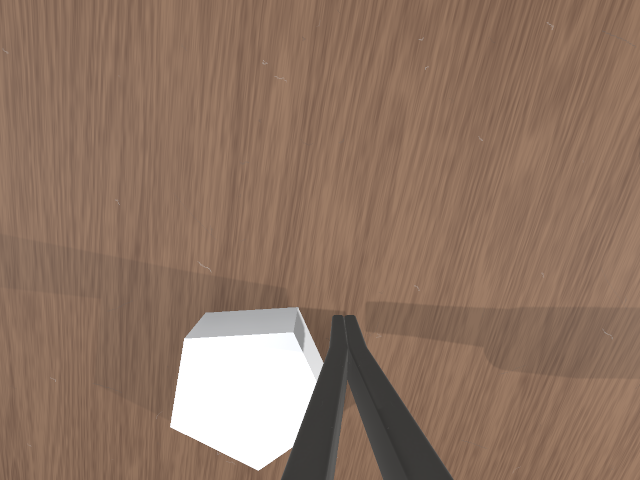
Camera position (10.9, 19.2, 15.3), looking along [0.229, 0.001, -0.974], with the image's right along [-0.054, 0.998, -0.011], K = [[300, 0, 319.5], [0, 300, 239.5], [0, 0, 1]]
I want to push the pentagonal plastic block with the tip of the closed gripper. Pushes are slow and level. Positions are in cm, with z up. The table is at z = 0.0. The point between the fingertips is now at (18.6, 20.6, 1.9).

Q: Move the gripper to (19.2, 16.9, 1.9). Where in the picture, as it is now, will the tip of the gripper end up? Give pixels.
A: (268, 338)

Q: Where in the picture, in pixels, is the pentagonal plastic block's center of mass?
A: (254, 381)

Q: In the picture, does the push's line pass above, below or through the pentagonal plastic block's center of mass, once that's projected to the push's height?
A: Above it

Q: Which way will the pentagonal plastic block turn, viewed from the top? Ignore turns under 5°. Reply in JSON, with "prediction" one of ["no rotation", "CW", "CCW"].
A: {"prediction": "CCW"}

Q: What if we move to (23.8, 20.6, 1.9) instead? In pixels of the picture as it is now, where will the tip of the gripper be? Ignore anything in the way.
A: (336, 419)

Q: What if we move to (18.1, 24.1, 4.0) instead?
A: (430, 351)

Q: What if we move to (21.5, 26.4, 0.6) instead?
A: (441, 372)
